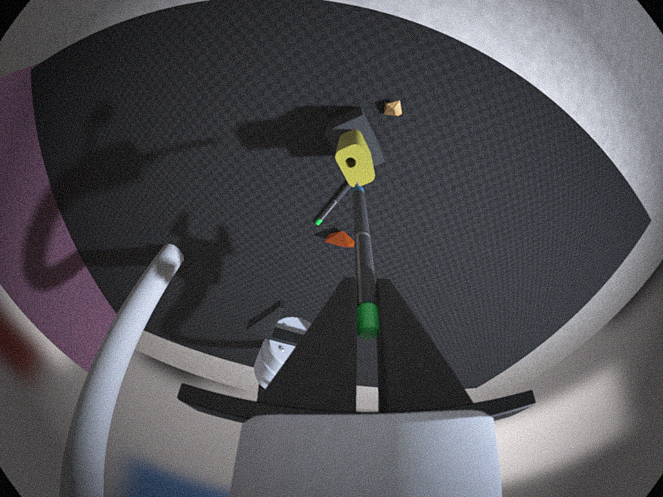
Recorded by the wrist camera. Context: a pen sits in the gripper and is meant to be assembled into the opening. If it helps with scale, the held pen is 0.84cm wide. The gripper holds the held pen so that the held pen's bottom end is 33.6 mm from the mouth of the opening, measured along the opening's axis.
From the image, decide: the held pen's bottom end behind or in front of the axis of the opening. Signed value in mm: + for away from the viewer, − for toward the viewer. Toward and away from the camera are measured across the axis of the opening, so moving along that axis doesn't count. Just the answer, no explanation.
3.8
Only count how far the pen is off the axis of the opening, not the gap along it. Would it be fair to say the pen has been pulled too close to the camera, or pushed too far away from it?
pushed
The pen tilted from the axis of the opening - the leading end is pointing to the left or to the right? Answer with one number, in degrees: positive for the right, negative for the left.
-2
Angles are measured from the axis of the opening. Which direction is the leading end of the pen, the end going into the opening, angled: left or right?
left
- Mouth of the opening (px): [350, 162]
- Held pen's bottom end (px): [357, 182]
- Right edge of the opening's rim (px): [356, 162]
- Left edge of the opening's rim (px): [344, 162]
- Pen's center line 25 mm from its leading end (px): [358, 197]
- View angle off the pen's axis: 25°
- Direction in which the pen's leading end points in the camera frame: [0.04, -0.66, 0.75]
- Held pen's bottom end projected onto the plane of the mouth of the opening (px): [356, 166]
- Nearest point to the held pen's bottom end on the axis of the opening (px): [349, 177]
